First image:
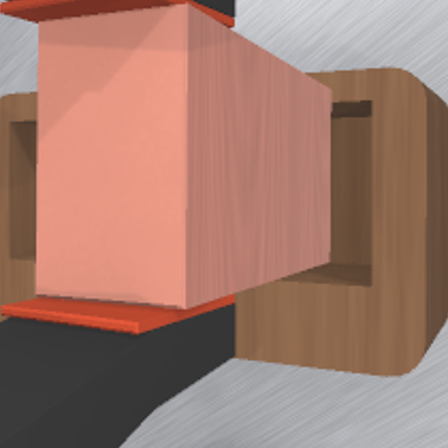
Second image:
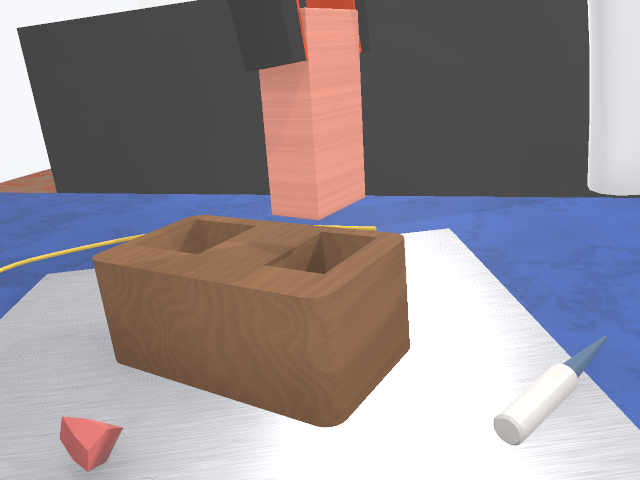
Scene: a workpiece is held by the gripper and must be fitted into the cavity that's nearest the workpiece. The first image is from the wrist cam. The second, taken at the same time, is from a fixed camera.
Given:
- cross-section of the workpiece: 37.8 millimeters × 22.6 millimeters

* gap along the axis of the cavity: 18.2 mm
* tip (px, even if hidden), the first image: (281, 175)
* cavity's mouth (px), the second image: (322, 250)
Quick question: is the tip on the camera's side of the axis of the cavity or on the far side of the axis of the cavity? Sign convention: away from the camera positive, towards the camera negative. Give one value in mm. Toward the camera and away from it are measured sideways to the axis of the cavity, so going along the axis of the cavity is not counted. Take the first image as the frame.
+1.7
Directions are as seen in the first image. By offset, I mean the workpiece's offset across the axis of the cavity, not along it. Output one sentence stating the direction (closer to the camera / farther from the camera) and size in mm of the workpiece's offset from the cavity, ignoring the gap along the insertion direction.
The workpiece is 1.7 mm farther from the camera.
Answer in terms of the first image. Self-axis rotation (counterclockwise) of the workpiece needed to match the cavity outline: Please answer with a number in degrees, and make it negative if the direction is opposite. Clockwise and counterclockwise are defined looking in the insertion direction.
0
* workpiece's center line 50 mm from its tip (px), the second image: (312, 84)
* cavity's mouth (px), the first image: (311, 193)
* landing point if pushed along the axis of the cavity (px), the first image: (304, 176)
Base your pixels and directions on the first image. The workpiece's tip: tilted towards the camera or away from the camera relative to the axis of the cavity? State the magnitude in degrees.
away, 1°
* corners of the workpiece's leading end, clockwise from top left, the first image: (237, 97), (329, 91), (328, 259), (235, 255)
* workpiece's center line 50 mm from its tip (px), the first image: (190, 166)
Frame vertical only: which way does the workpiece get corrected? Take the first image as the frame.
Toward the bottom
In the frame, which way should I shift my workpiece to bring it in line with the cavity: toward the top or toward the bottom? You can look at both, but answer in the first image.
bottom
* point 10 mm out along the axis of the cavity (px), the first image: (299, 194)
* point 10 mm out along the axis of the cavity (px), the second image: (320, 228)
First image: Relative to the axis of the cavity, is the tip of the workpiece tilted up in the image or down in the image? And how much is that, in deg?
down, 1°
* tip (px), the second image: (320, 206)
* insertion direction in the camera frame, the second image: [0.10, 0.94, 0.31]
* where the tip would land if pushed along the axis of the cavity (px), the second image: (324, 247)
